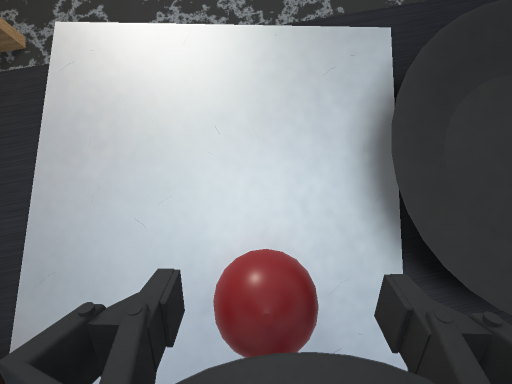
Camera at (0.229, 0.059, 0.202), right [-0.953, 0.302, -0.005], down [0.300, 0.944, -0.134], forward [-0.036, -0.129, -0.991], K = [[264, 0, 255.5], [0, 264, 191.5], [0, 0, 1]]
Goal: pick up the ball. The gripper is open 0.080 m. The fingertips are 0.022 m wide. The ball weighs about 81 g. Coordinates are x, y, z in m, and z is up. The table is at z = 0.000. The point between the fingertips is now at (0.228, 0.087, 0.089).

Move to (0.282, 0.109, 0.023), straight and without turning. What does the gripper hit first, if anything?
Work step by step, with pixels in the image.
Path of the gripper's tip: (280, 292) to (201, 327)
Height above the table: 0.089 m to 0.023 m
After 0.043 m, a finger hits the ball at (308, 330).
Answer: The ball

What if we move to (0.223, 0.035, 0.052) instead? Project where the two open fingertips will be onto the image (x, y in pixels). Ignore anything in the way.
(184, 182) and (323, 185)

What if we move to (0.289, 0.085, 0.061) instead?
(82, 309) and (238, 313)

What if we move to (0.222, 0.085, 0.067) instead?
(206, 270) and (367, 274)

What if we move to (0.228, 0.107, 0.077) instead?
(202, 327) and (381, 331)
